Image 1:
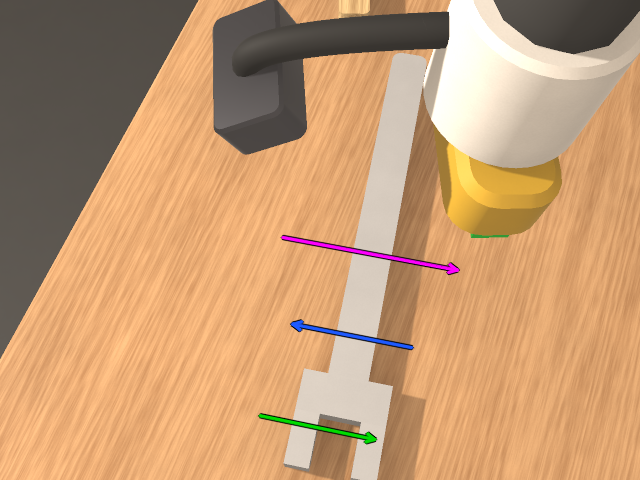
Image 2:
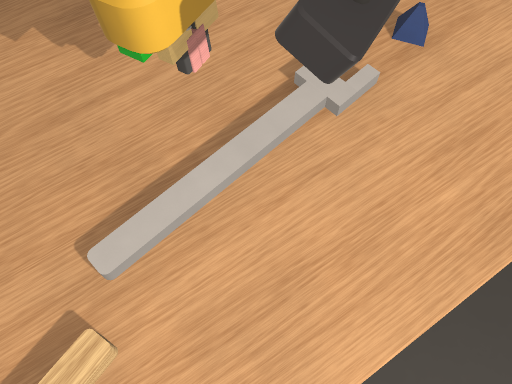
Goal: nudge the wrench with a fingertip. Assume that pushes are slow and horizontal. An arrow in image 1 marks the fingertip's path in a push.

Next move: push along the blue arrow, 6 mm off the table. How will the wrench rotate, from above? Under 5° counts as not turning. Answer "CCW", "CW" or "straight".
CW

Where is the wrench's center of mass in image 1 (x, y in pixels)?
(370, 263)
